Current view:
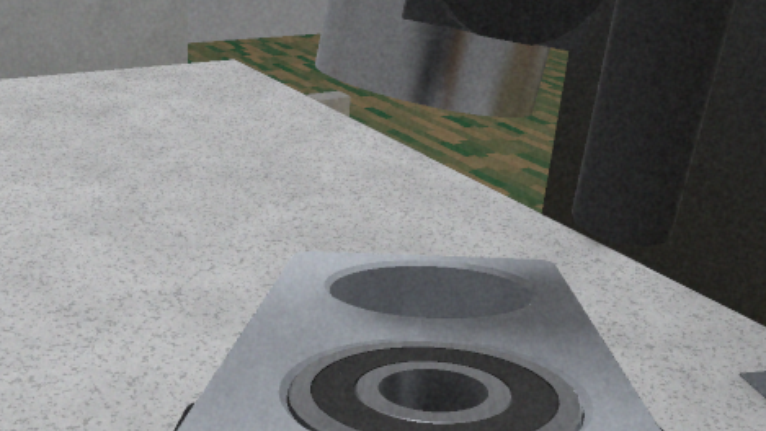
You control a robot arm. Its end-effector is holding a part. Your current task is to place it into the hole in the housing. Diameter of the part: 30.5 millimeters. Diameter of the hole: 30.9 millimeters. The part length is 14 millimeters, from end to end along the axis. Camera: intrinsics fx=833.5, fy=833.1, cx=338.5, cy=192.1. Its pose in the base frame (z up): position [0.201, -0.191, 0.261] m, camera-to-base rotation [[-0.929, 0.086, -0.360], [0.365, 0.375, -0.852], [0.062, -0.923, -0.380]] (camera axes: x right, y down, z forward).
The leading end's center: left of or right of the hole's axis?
left

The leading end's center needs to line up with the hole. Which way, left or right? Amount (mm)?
right, 2 mm

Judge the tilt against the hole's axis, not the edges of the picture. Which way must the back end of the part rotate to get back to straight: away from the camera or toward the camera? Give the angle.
Away from the camera, 6°

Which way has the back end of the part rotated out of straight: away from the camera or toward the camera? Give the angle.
Toward the camera, 6°

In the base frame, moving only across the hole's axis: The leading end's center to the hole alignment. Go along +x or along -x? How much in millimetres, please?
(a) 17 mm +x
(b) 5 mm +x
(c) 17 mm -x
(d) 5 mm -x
d

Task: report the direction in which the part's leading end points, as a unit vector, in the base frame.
[0.17, 0.04, -0.99]

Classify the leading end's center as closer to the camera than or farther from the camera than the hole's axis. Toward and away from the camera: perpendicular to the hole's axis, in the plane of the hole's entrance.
closer

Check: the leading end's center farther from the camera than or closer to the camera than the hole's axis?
closer

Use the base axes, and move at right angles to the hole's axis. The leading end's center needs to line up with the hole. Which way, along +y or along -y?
-y

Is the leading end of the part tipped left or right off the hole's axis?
left

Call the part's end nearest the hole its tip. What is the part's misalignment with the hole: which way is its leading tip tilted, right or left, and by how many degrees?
Left, 12 degrees

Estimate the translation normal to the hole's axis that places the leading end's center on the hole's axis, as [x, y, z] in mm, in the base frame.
[-5.4, -6.1, -1.6]

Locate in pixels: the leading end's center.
(423, 86)

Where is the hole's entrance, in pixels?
(429, 285)

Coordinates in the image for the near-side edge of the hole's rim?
(429, 316)

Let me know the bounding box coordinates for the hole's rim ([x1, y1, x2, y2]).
[329, 261, 532, 316]

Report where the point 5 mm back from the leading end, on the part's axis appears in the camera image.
(431, 50)

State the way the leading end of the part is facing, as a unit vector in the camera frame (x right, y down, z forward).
[-0.20, 0.94, 0.28]

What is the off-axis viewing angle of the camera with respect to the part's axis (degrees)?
82 degrees

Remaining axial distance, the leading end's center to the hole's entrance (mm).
31 mm

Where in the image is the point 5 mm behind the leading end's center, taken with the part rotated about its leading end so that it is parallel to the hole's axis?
(424, 49)

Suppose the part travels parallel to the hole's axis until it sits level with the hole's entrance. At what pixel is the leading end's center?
(417, 300)
